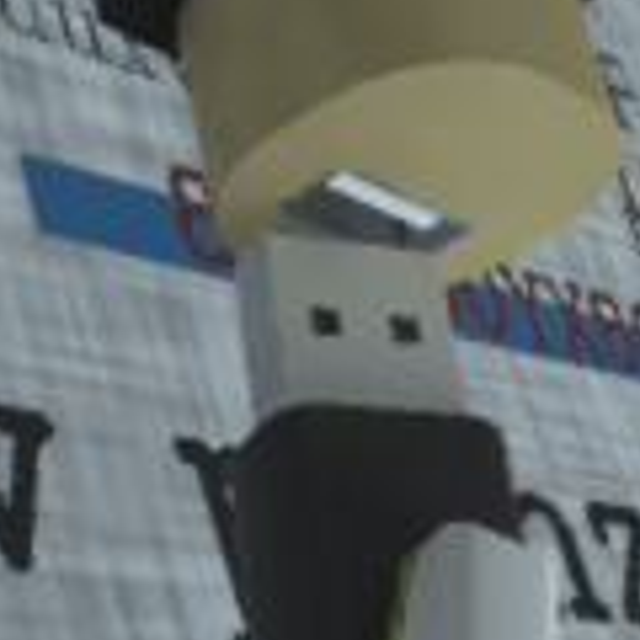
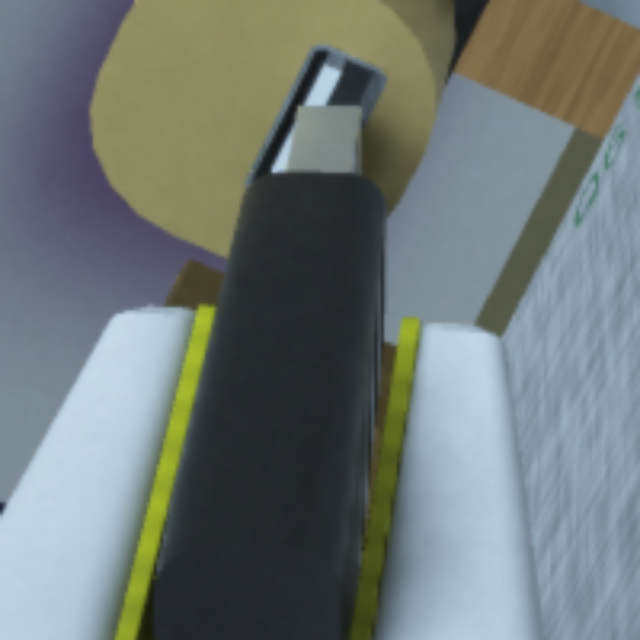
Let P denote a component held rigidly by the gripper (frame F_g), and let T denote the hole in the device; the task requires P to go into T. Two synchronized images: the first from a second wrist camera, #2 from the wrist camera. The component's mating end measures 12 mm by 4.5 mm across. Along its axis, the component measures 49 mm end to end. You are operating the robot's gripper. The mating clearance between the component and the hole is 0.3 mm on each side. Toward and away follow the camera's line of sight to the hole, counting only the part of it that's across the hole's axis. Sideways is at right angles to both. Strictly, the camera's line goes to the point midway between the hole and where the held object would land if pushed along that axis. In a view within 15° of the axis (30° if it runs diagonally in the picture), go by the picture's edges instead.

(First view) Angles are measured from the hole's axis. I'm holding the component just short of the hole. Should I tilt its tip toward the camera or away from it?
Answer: Away from the camera.
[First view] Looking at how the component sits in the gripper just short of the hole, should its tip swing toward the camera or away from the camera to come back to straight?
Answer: Its tip should swing 2° away from the camera.
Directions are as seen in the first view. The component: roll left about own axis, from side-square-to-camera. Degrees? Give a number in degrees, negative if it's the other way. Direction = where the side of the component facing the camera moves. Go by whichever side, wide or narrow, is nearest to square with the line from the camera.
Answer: -30
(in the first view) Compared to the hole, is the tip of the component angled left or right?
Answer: Right.
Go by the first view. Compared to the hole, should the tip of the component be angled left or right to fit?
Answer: Left.
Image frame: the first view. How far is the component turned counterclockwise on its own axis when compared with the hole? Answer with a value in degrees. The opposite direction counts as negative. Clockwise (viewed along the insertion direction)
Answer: 23
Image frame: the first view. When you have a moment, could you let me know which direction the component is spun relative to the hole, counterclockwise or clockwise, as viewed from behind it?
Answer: Counterclockwise
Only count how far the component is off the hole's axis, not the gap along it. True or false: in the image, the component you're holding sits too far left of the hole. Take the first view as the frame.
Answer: True
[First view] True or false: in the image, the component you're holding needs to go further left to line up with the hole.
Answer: False
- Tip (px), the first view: (336, 257)
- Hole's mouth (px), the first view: (376, 219)
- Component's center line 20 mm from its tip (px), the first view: (385, 569)
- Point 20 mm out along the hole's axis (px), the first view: (452, 515)
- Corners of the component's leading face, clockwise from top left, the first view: (262, 228), (440, 251), (406, 285), (231, 264)
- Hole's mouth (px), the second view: (315, 132)
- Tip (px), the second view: (329, 177)
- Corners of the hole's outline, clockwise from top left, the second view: (318, 45), (384, 75), (313, 216), (247, 187)
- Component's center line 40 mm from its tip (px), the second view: (267, 551)
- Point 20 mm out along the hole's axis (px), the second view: (262, 272)
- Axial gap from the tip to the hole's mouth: 2.1 mm
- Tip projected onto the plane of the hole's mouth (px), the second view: (334, 164)
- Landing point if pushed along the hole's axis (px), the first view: (329, 229)
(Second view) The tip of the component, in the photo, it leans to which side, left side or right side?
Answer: left
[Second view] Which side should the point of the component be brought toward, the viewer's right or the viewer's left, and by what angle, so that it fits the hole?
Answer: The viewer's right, 5°
